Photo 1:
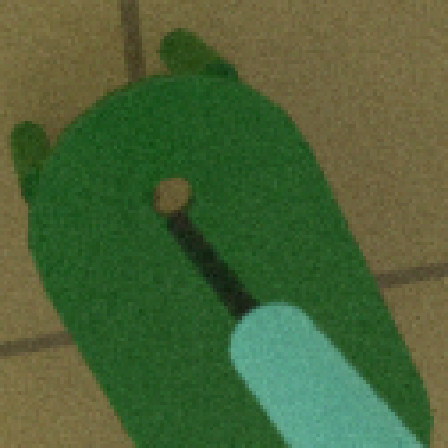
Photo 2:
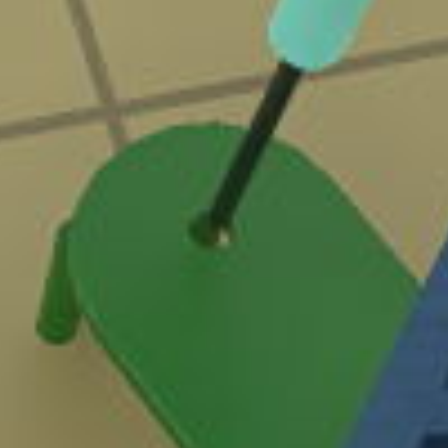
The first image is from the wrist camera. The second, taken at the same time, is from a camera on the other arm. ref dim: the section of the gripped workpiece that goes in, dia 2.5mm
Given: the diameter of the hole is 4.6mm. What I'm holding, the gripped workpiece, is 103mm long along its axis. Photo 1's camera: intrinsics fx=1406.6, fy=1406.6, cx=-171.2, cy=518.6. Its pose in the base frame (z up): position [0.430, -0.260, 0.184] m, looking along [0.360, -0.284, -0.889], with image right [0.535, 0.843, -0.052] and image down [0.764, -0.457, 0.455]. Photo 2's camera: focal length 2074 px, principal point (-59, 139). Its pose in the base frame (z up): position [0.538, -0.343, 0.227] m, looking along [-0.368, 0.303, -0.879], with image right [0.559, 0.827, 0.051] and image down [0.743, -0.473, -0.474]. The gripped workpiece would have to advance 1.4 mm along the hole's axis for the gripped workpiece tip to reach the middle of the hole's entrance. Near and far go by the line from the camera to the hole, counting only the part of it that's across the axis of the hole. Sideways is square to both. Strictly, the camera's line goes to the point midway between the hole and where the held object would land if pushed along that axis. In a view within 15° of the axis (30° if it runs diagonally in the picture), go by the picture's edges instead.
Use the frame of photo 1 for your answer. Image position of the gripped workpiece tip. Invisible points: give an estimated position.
(170, 214)
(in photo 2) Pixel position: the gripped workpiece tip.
(211, 232)
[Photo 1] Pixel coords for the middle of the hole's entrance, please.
(173, 199)
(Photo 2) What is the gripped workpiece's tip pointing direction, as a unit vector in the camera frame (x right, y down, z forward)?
[-0.10, 0.47, 0.88]
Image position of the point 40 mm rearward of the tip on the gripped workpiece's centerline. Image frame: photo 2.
(304, 41)
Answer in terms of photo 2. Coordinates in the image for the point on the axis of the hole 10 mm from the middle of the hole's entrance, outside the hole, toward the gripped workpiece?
(227, 185)
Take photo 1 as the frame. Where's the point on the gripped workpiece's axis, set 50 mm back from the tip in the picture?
(303, 383)
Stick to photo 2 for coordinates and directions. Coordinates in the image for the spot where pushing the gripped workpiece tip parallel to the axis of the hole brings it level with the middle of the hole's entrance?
(209, 238)
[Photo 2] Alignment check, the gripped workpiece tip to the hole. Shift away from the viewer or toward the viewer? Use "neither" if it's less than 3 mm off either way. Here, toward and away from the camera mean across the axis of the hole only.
neither
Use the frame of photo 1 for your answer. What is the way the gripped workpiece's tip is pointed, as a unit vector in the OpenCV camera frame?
[0.01, -0.46, 0.89]
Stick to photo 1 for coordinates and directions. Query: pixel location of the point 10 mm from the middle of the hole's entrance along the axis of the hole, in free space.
(189, 223)
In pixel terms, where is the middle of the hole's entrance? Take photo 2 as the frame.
(212, 227)
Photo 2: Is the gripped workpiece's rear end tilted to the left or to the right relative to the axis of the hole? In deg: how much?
Right, 2 degrees
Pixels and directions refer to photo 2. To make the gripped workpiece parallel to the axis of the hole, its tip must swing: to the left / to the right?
Right
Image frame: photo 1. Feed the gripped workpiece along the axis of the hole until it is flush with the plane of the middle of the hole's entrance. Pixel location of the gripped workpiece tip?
(168, 210)
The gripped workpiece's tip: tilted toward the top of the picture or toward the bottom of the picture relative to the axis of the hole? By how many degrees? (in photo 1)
0 degrees
